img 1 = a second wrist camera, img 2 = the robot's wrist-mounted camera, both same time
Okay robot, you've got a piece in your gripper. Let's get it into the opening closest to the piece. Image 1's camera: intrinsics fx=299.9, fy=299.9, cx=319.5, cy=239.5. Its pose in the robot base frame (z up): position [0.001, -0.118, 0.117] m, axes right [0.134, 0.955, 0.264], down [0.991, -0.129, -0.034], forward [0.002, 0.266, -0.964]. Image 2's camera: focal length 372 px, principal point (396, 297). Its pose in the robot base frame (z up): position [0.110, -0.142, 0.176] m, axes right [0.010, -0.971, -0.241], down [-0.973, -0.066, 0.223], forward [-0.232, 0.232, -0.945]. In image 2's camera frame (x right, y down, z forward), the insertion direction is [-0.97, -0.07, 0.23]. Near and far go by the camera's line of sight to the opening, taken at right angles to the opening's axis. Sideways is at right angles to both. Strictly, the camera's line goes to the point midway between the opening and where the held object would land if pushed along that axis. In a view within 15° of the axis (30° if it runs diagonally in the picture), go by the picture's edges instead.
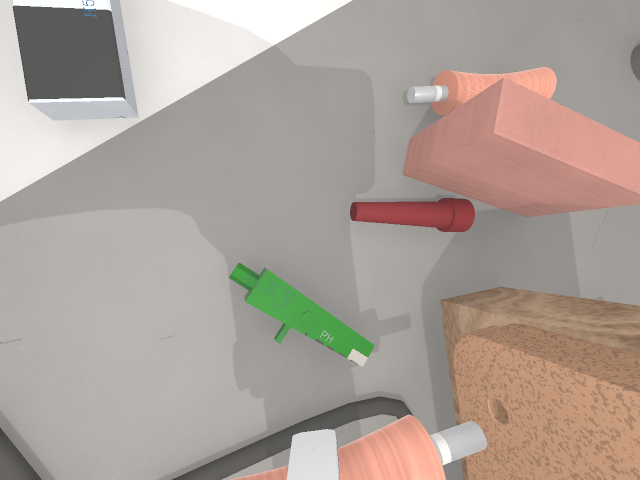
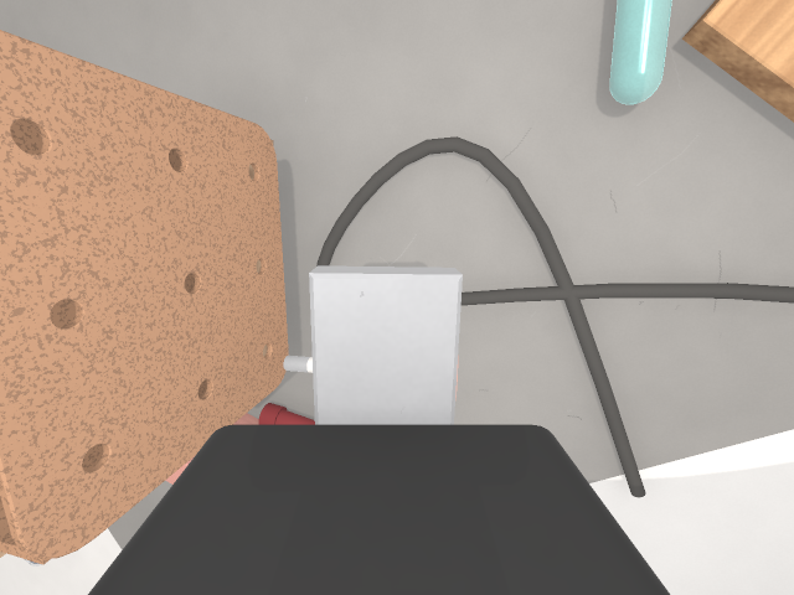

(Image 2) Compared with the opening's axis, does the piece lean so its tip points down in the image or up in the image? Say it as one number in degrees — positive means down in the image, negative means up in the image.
+1.8
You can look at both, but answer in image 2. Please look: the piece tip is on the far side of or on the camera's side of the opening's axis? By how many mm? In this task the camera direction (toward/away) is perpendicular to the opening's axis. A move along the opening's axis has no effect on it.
camera's side, 5.2 mm
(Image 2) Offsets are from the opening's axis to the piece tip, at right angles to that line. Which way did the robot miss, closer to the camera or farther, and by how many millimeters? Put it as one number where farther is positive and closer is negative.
-5.2 mm
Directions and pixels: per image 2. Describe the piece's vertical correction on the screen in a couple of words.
Move it up
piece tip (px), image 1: (477, 434)
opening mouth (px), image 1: (497, 411)
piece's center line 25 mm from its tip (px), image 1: (382, 469)
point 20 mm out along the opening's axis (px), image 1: (434, 433)
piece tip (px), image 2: (287, 362)
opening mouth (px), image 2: (267, 350)
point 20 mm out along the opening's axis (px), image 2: (312, 355)
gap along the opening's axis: 12.4 mm
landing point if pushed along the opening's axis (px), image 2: (258, 359)
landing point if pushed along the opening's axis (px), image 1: (518, 419)
